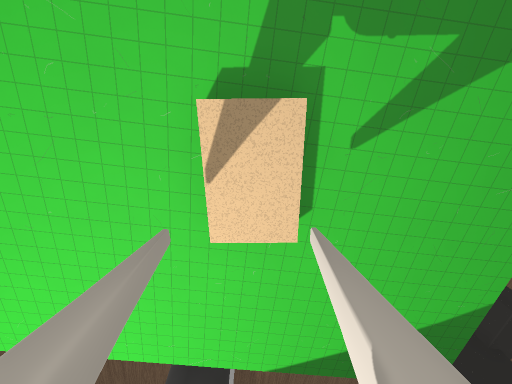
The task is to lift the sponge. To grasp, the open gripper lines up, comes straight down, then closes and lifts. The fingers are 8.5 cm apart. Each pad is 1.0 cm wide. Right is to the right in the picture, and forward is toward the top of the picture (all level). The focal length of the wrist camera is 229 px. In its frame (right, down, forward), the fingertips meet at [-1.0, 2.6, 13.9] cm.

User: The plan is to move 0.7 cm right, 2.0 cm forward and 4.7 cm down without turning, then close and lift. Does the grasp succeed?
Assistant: Yes

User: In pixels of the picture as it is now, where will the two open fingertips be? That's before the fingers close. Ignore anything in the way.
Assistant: [196, 179] and [307, 177]
